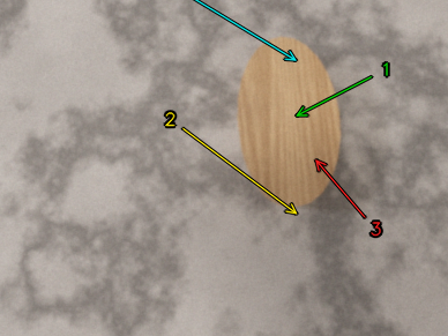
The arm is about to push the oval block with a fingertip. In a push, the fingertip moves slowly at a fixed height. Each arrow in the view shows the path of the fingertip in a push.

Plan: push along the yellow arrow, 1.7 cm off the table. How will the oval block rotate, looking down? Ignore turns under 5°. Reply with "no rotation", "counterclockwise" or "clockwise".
counterclockwise
